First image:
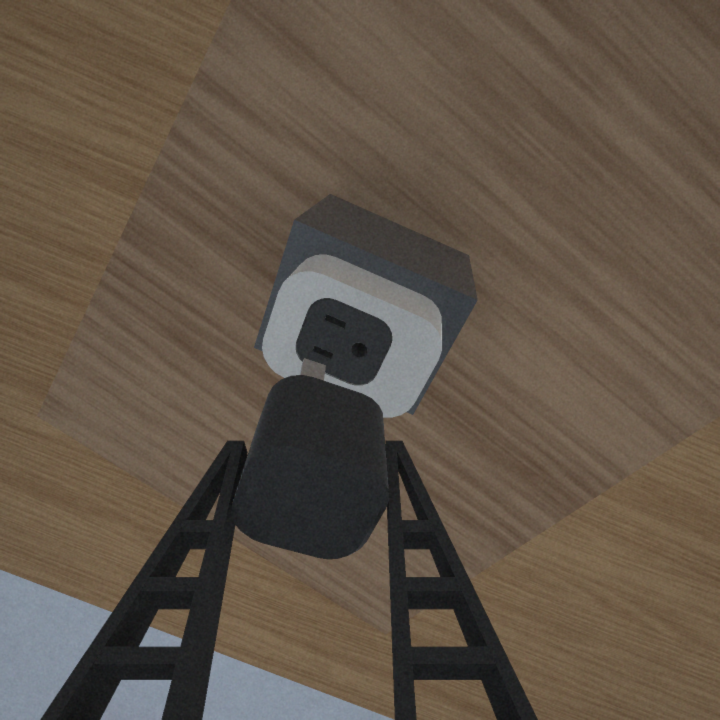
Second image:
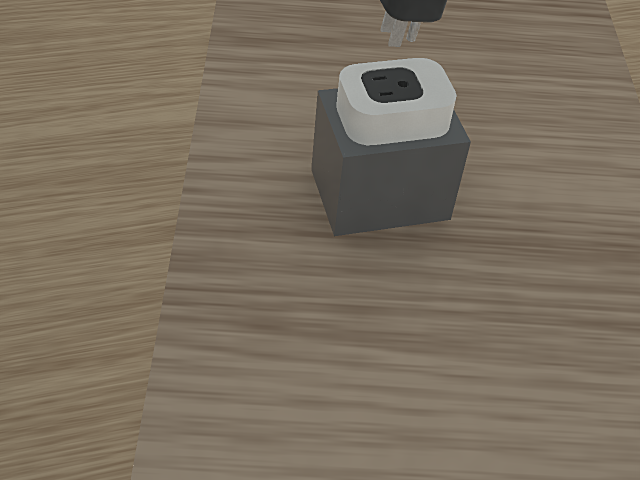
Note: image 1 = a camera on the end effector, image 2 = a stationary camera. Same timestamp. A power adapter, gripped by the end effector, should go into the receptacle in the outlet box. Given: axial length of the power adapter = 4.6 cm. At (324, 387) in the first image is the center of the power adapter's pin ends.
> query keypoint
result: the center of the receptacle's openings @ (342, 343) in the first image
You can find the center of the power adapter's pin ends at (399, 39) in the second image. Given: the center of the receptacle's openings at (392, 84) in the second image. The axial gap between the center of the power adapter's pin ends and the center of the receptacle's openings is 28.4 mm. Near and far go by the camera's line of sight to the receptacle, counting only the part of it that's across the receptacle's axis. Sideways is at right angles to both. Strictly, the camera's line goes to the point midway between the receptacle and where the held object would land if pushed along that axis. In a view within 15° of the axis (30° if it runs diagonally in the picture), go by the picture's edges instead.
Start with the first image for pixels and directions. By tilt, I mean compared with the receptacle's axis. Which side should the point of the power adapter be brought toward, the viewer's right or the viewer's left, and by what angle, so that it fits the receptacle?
The viewer's right, 9°
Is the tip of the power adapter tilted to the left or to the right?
The tip is tilted to the left.
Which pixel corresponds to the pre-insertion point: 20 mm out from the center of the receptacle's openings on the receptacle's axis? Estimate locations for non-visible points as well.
(330, 372)
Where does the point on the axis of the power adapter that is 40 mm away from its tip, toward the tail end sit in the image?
(311, 489)
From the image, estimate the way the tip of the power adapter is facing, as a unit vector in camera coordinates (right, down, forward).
[0.00, -0.48, 0.88]
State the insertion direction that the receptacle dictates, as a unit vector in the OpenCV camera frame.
[0.15, -0.46, 0.88]
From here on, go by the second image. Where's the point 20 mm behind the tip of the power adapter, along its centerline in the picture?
(410, 3)
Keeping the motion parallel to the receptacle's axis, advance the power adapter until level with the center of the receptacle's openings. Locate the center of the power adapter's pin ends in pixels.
(392, 84)
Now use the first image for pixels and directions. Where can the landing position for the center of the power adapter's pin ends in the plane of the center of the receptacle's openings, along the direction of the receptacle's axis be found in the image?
(342, 344)
